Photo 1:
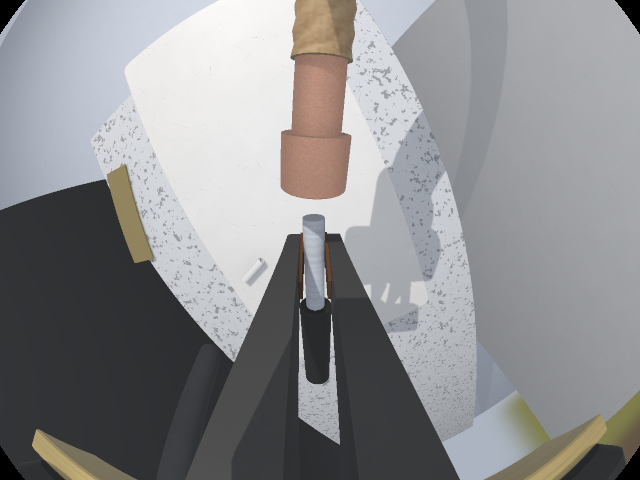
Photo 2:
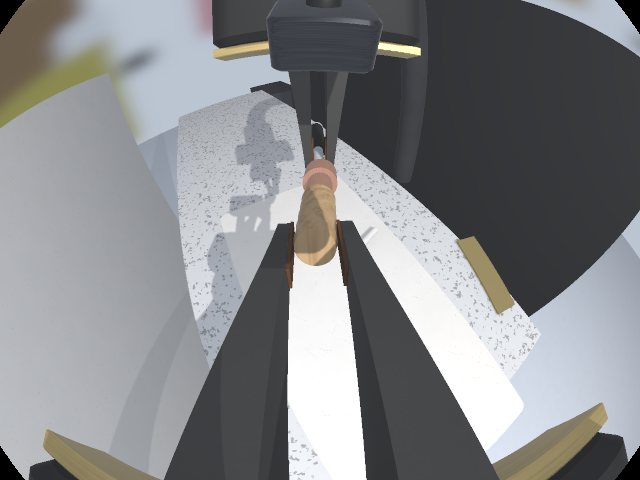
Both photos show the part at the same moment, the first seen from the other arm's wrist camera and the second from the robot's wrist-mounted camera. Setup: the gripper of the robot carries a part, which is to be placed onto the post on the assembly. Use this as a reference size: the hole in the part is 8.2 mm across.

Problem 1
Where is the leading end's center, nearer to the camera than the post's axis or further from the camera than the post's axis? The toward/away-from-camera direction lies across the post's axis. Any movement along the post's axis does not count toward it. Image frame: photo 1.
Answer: Nearer
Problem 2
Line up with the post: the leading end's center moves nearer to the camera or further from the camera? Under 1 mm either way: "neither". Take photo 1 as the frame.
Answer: Further
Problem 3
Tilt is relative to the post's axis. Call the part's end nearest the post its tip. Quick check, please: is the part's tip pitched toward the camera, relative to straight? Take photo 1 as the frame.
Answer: No
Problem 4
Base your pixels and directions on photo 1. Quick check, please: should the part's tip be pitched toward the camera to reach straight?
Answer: Yes
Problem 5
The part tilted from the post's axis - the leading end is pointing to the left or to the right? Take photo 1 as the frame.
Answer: Left
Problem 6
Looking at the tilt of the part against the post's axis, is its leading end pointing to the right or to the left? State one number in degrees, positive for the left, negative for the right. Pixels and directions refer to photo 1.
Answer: +4
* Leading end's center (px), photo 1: (313, 186)
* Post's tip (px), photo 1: (313, 217)
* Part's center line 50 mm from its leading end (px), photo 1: (324, 18)
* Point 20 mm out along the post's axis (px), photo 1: (312, 159)
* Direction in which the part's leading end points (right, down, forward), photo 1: [-0.07, 0.83, 0.55]
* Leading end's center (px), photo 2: (320, 173)
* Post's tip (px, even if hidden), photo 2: (320, 173)
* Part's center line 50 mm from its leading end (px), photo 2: (317, 214)
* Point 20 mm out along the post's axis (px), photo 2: (321, 189)
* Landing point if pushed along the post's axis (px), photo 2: (319, 164)
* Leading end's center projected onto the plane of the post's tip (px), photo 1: (313, 224)
